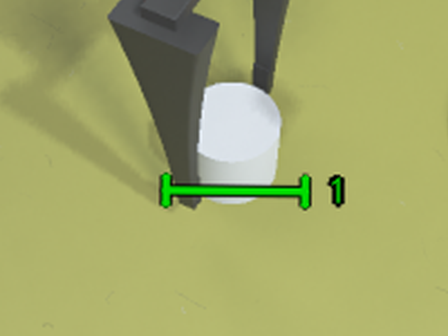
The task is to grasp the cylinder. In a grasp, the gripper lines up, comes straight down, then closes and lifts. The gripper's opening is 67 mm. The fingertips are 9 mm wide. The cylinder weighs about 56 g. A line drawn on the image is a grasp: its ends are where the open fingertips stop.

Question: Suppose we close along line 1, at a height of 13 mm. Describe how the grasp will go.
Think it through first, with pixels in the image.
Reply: Open fingertips: [166, 190] and [305, 191]
Way in: clear.
The fingers overlap it by 25 mm from their tips.
They meet a corner or a slope.
That's too steep for friction to hold.
Answer: It slips out as the fingers close.
